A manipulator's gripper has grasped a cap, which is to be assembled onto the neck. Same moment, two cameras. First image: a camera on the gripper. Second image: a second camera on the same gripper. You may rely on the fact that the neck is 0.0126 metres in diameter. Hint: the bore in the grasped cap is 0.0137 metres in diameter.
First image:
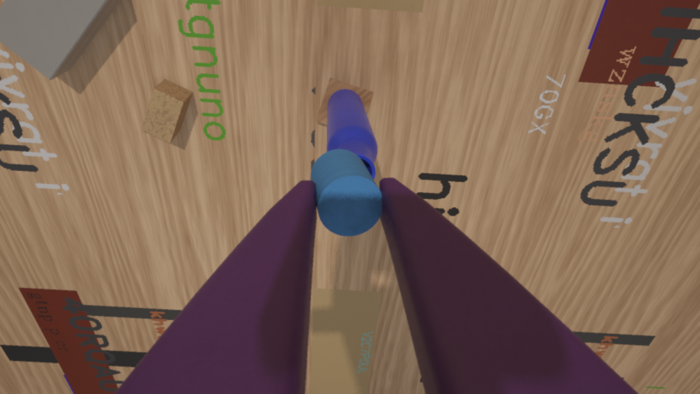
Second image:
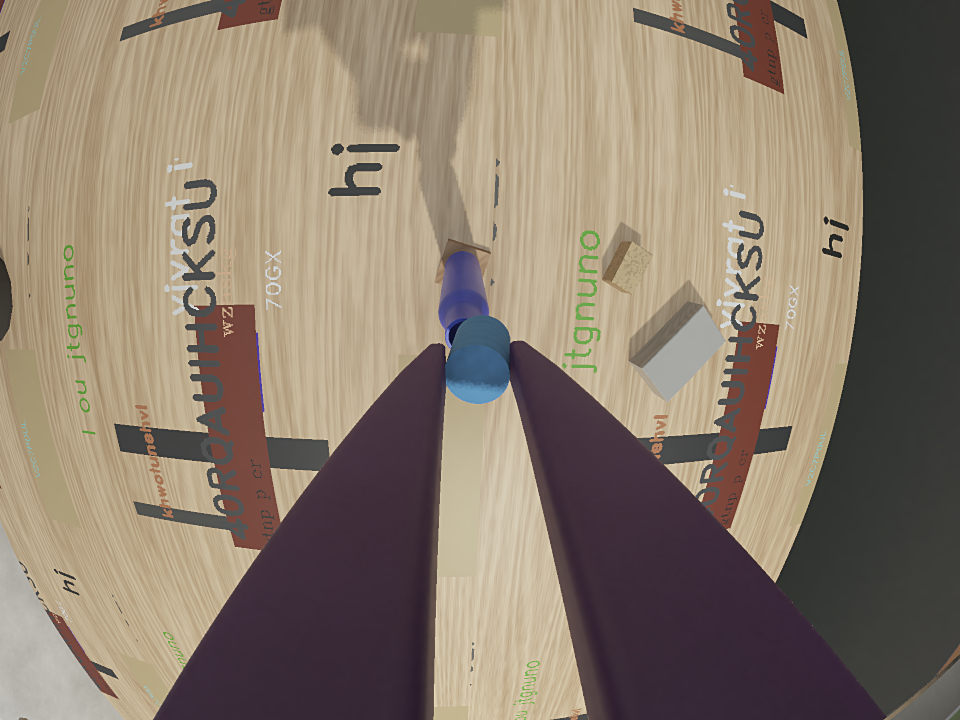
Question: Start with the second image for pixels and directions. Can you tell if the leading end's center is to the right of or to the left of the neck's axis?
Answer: Right
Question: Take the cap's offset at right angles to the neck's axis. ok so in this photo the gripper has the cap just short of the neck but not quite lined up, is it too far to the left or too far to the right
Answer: too far to the right
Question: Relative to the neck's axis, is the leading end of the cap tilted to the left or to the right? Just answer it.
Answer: Right
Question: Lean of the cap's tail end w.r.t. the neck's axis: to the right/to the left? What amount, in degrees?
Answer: 7° left
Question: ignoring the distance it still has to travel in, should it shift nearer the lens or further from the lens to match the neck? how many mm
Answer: nearer the lens, 0.8 mm
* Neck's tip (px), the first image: [356, 173]
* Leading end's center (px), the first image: [338, 175]
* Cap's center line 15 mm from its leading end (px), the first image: [345, 194]
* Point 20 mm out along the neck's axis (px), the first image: [360, 198]
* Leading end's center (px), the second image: [482, 341]
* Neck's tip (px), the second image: [464, 336]
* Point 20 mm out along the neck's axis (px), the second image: [465, 363]
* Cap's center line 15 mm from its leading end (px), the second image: [479, 361]
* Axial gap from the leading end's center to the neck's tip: 2.9 mm
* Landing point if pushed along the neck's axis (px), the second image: [482, 337]
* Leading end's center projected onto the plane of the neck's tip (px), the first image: [338, 172]
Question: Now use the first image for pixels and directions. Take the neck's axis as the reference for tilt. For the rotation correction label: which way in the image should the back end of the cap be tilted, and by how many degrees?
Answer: Left, 7°
